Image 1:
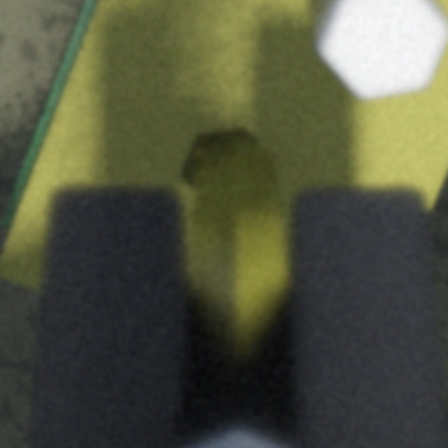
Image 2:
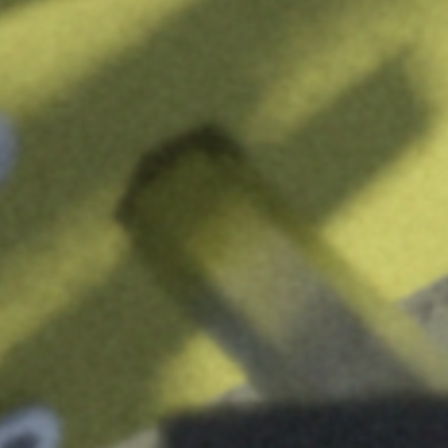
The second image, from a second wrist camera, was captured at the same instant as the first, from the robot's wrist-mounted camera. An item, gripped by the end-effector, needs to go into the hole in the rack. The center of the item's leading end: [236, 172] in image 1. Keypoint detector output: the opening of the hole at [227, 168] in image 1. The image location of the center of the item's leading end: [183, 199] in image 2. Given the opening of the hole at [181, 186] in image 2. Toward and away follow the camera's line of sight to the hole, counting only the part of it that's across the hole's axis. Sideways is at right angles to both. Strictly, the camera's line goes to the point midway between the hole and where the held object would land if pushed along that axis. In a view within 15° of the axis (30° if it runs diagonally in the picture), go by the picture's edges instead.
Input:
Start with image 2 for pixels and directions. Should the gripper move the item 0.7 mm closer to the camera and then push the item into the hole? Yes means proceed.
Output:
No. Twist the item 20.6 deg clockwise, as seen from its rear end. Then make that move, and push it straight in.
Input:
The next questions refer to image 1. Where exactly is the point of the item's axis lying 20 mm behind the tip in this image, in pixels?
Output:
[237, 279]
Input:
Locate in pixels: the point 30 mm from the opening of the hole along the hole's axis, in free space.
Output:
[224, 348]
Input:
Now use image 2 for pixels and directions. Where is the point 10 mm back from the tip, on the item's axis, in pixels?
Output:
[309, 331]
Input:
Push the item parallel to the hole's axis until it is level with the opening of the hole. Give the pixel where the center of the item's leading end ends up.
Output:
[181, 197]
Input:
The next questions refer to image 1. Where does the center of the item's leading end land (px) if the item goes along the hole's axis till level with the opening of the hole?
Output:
[236, 171]
